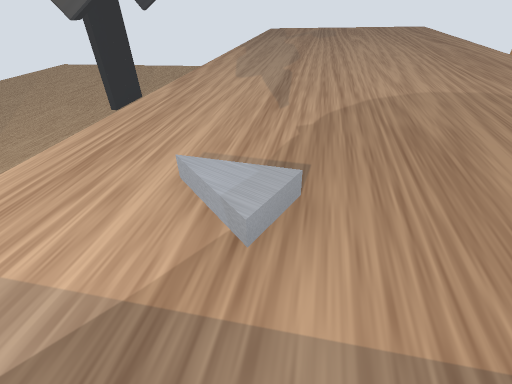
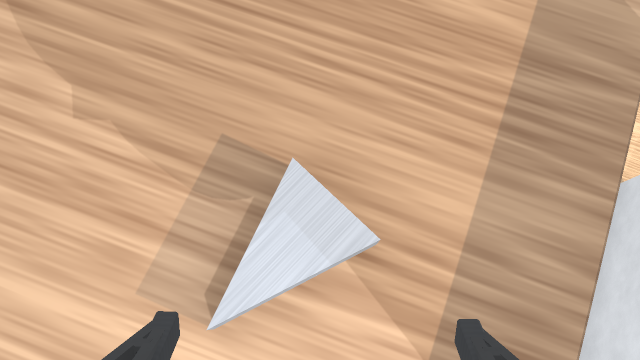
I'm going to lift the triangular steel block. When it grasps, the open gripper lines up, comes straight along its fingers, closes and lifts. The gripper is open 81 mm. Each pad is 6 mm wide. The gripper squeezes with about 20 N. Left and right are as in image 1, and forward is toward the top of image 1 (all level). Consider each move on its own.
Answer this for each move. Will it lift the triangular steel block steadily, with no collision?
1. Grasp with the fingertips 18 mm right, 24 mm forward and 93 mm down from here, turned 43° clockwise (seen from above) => Yes
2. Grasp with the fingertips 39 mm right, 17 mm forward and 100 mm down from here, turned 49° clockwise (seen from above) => Yes
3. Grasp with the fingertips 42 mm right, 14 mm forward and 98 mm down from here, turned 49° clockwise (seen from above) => Yes
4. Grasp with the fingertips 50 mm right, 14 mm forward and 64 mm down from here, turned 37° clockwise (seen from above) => No
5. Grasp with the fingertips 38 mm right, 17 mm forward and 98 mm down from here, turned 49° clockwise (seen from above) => Yes
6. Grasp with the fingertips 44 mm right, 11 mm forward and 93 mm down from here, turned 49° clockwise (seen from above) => Yes
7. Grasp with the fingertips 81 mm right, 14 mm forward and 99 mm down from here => No
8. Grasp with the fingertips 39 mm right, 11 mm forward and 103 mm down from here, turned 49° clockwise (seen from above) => Yes
